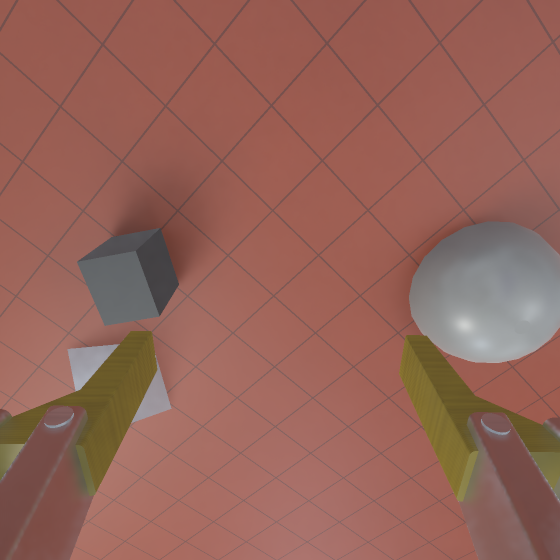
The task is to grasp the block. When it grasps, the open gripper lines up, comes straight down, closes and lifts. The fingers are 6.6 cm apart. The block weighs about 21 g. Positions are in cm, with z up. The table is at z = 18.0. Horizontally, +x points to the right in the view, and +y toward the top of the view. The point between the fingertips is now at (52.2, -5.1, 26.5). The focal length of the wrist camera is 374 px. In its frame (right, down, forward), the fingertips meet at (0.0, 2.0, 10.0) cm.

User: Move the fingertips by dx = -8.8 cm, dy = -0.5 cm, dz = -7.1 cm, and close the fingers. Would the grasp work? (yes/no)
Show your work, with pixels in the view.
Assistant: Open fingertips: (9, 268) and (157, 270)
Their height above the table: 1.4 cm
Way in: a finger hits the block at (141, 274).
Answer: no
